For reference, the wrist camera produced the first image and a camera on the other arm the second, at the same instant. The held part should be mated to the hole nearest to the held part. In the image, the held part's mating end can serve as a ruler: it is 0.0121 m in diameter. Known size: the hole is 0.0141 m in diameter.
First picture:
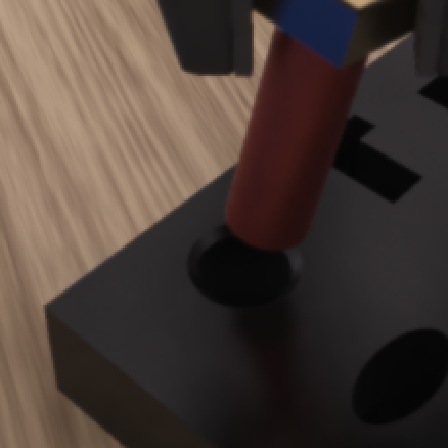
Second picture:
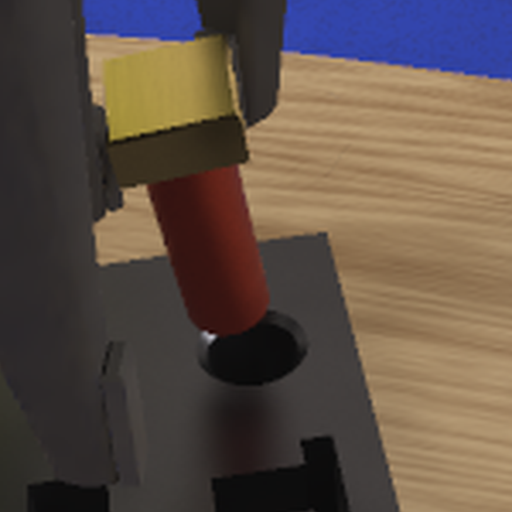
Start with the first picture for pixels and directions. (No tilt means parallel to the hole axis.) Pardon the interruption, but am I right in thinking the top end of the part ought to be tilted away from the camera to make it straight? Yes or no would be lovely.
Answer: No
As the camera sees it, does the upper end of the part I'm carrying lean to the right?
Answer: Yes
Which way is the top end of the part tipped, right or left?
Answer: It's tipped right.
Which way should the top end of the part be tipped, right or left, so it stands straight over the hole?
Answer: It should be tipped left.
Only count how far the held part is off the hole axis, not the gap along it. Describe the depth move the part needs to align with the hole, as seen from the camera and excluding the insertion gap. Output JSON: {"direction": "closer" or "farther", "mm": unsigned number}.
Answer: {"direction": "farther", "mm": 0.9}
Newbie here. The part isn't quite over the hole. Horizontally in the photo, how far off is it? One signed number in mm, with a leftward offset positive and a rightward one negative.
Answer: -2.8 mm
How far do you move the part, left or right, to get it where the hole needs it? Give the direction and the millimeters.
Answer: 2.8 mm left
